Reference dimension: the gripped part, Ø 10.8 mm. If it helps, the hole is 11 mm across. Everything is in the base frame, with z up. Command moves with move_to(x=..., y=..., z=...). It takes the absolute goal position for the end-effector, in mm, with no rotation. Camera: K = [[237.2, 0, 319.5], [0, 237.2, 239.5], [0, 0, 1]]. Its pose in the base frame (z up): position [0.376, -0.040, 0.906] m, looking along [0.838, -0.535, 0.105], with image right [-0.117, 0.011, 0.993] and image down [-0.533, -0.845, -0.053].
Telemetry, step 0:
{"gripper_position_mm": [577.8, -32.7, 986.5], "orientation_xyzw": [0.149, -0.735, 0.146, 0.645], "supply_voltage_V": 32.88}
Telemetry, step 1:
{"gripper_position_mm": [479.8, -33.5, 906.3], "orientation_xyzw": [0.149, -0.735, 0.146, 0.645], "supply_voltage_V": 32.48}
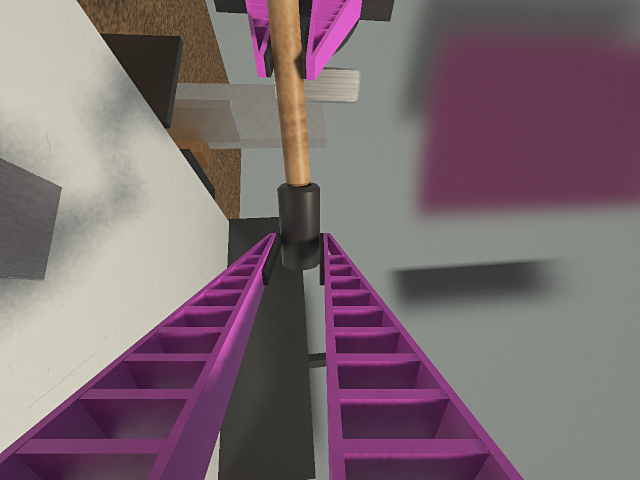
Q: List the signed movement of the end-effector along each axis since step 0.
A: [-98.0, -0.8, -80.2]
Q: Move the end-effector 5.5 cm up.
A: move_to(x=479.8, y=-33.5, z=961.3)
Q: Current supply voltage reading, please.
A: 32.48 V
